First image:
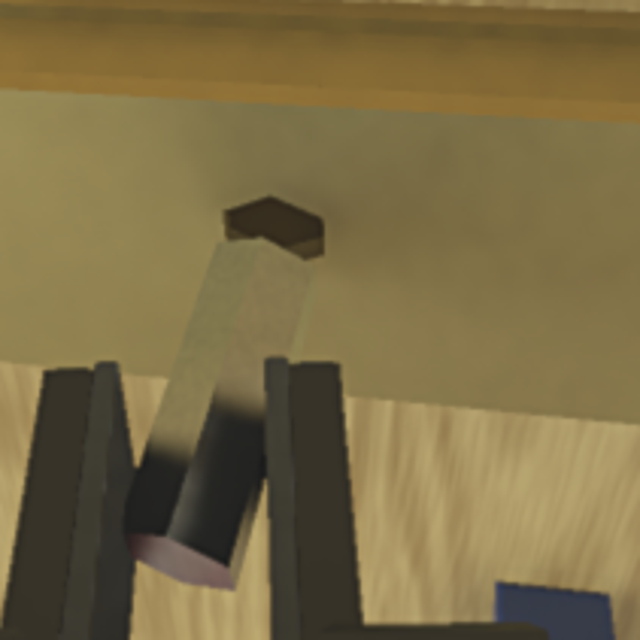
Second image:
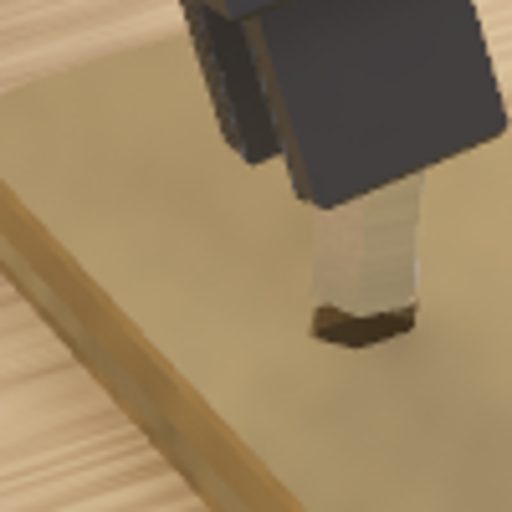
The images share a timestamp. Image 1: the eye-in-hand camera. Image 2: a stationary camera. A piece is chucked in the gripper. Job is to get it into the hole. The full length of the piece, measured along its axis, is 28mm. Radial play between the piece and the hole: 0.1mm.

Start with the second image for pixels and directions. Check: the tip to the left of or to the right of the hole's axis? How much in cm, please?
0.07 cm right

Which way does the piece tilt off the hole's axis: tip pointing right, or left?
left

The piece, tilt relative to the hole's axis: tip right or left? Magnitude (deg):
10 degrees left

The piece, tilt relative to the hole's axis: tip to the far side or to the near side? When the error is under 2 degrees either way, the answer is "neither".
far side

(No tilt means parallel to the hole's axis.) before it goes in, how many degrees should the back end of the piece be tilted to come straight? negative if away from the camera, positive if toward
-7°

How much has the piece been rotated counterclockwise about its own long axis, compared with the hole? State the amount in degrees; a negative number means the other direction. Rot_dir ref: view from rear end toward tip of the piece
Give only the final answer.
-1
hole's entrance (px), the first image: [273, 233]
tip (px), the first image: [267, 268]
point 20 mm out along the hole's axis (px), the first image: [248, 419]
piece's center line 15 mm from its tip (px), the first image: [221, 414]
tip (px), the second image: [364, 283]
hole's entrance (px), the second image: [363, 319]
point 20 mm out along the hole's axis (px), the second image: [335, 138]
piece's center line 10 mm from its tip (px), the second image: [369, 198]
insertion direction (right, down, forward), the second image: [0.12, 0.88, 0.45]
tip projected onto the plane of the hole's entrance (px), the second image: [370, 318]
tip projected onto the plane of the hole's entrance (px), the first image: [271, 236]
